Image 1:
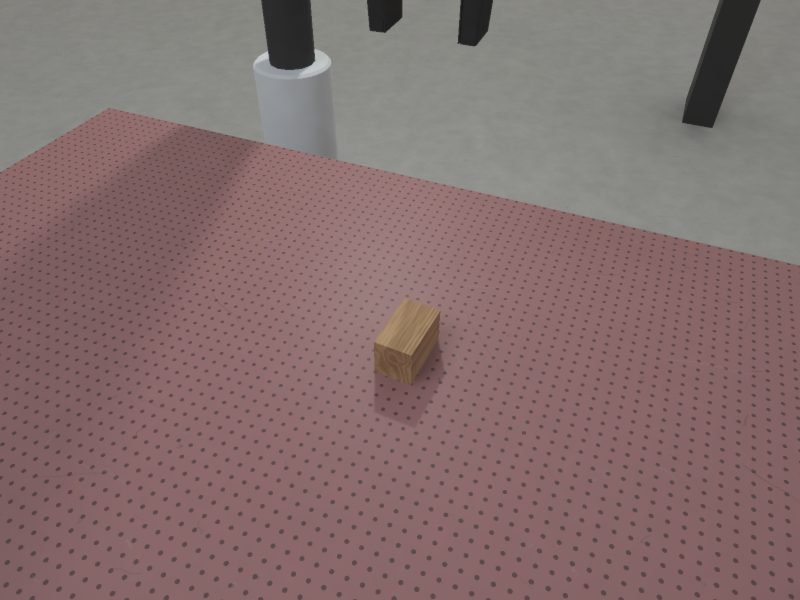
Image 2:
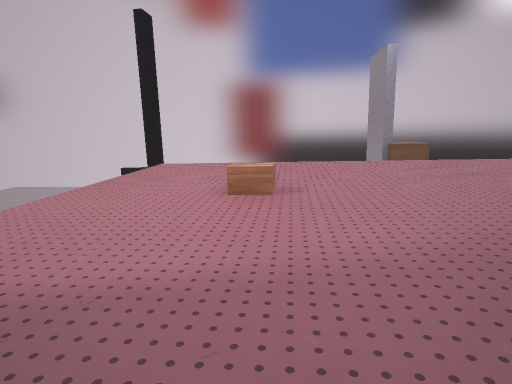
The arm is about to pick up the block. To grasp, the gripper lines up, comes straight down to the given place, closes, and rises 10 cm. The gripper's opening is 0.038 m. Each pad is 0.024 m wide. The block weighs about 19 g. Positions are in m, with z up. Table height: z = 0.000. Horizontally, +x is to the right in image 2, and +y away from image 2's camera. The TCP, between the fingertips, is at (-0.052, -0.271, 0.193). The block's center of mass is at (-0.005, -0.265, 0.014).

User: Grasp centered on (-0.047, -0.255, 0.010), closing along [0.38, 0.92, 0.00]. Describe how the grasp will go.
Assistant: The fingers miss it, and close on air.
